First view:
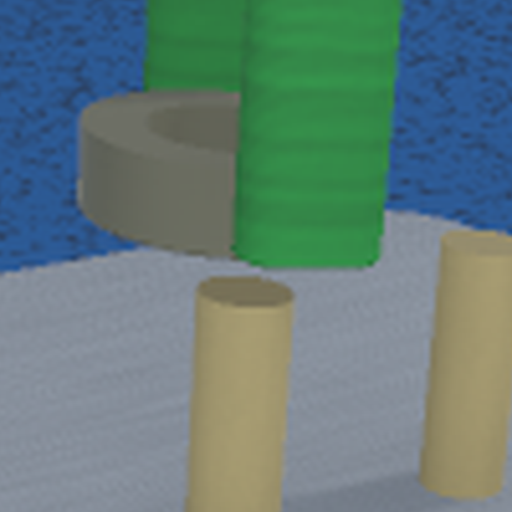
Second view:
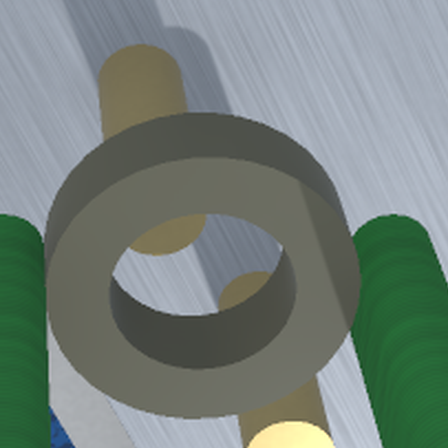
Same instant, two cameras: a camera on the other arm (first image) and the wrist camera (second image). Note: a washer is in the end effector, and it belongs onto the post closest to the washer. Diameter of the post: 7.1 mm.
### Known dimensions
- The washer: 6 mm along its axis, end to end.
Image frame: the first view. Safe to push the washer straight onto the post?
Yes. It's lined up and straight, so guide it straight on.
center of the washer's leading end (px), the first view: (229, 215)
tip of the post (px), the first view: (245, 291)
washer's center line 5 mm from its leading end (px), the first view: (233, 147)
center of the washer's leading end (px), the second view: (194, 241)
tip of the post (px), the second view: (158, 215)
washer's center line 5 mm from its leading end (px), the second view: (200, 281)
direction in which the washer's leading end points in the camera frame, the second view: [0.00, -0.45, 0.89]
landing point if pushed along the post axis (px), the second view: (187, 204)
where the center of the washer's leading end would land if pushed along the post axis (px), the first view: (225, 281)
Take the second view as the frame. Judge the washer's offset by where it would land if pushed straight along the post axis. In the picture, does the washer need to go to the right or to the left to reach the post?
It needs to go to the left.
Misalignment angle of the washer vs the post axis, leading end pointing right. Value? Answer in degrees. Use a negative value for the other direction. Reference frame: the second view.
0.0
